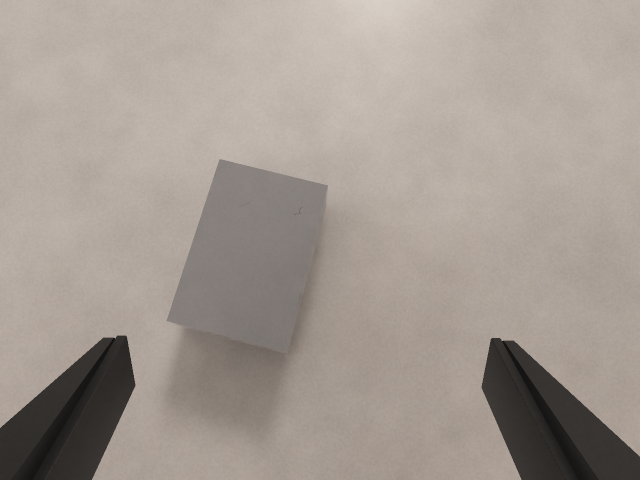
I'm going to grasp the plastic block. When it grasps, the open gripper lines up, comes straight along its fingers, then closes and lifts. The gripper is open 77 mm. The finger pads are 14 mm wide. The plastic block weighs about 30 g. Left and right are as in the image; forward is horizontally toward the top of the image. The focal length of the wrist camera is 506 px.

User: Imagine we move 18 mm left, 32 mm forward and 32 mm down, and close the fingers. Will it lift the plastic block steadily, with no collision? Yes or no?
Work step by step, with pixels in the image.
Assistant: Open fingertips: (118, 250) and (380, 252)
Their height above the table: 17 mm
Way in: clear.
The fingers overlap it by 10 mm from their tips.
Width at the pads: 37 mm
Once gripped, the pads press on it about 20° from head-on.
Weight: about 30 g
Center of mass: (254, 258)
The pads can hold that.
Answer: Yes

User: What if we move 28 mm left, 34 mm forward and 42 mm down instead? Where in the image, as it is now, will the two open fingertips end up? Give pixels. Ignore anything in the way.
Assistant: (98, 252) and (343, 254)
